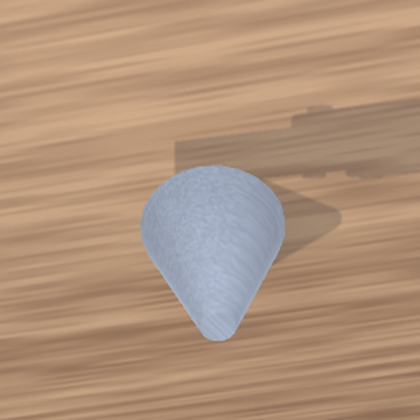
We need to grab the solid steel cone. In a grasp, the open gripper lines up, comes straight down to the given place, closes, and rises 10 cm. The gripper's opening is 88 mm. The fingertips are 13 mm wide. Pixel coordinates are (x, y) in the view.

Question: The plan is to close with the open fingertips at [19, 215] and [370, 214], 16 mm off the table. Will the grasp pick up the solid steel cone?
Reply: No
